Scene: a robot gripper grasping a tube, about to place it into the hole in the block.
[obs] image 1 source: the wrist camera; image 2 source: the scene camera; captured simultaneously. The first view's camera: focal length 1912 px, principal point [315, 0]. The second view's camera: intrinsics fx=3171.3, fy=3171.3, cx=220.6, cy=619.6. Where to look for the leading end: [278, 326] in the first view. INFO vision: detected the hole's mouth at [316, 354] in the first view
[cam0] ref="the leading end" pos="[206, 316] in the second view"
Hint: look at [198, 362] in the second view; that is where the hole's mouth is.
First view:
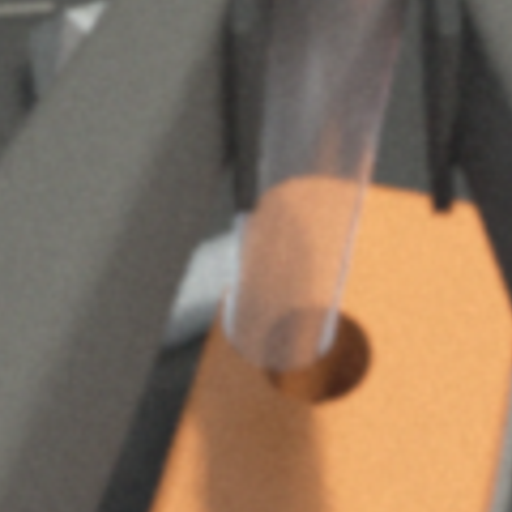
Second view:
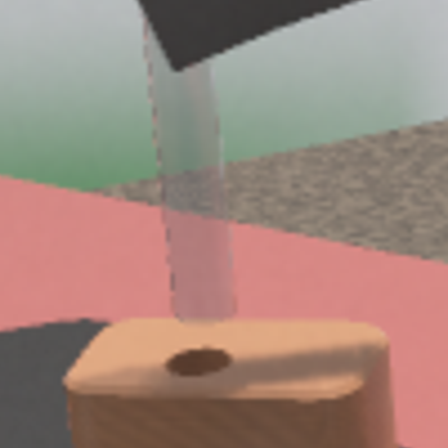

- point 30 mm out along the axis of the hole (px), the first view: [314, 209]
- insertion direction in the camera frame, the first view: [0.01, 0.66, 0.75]
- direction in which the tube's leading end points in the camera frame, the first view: [-0.11, 0.65, 0.75]
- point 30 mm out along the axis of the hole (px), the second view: [181, 220]
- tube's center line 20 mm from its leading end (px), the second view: [196, 217]
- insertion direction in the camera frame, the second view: [0.10, 0.88, 0.47]
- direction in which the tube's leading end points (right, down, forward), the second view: [0.10, 0.93, 0.36]
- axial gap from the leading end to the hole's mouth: 11.3 mm
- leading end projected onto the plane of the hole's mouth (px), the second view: [212, 369]
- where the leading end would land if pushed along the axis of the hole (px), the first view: [280, 376]
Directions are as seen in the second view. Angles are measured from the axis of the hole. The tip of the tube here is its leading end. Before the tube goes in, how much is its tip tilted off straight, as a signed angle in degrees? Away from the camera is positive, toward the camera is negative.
-7°
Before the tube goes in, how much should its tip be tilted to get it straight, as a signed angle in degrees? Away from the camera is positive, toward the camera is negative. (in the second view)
+7°
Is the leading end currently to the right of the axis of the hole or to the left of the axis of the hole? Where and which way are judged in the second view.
right
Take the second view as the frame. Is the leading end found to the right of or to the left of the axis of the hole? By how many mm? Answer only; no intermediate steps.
2.6 mm right
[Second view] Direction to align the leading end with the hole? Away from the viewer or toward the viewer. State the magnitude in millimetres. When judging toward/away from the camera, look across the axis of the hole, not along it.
4.6 mm away
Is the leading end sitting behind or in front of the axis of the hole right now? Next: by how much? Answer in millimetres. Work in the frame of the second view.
4.6 mm in front
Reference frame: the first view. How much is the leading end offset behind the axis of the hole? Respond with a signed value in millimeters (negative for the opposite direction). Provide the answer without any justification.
-3.0
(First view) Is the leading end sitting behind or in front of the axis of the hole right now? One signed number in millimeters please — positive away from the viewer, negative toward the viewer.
-3.0
